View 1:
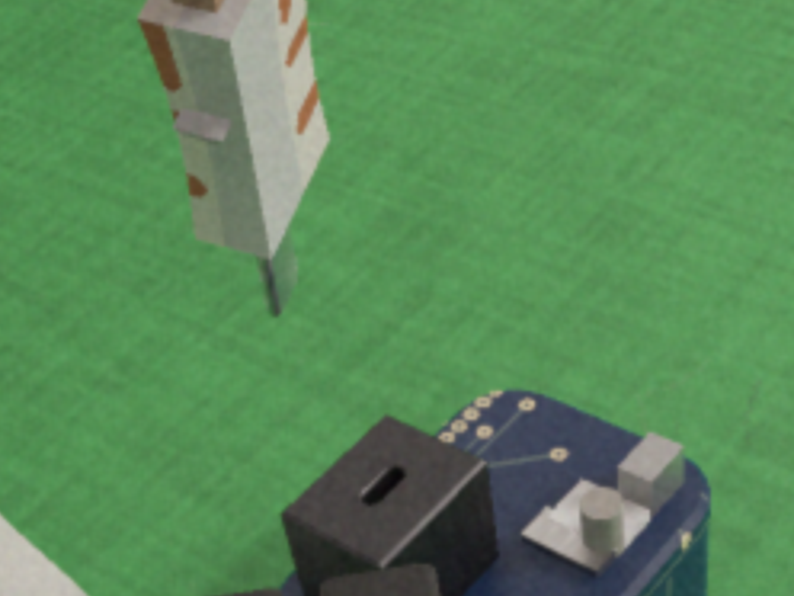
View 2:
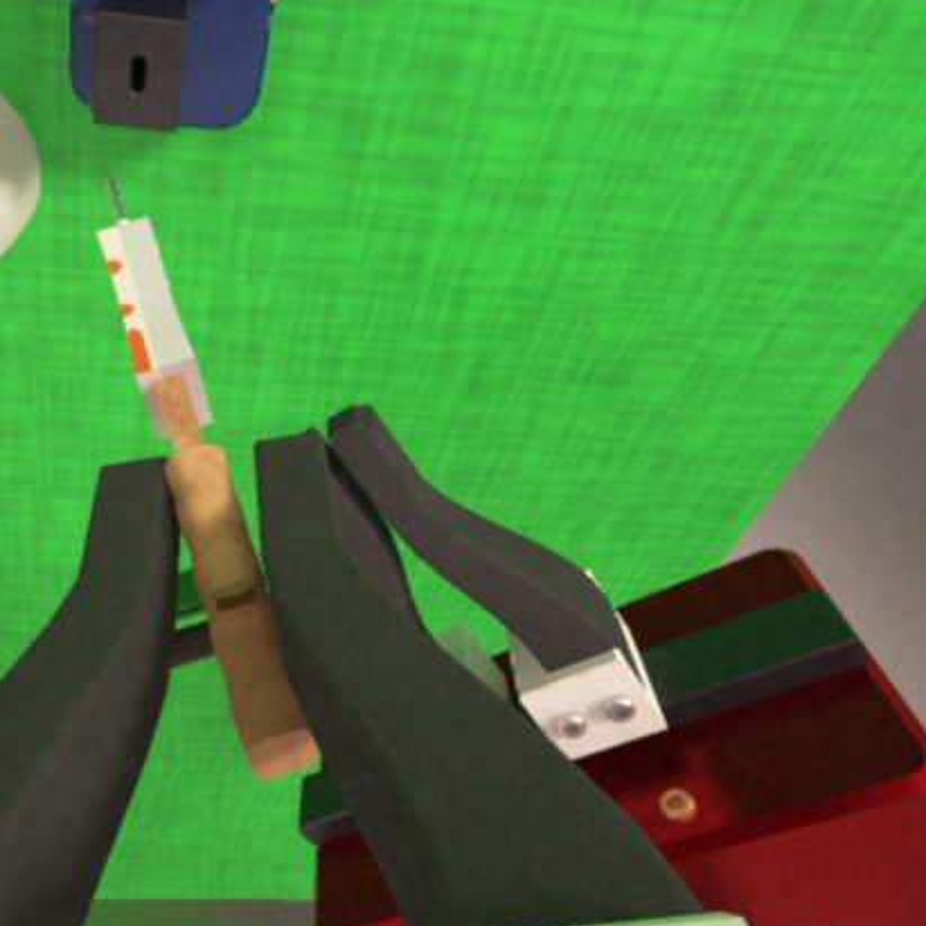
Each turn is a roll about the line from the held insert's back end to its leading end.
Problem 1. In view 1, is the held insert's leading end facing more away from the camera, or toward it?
away
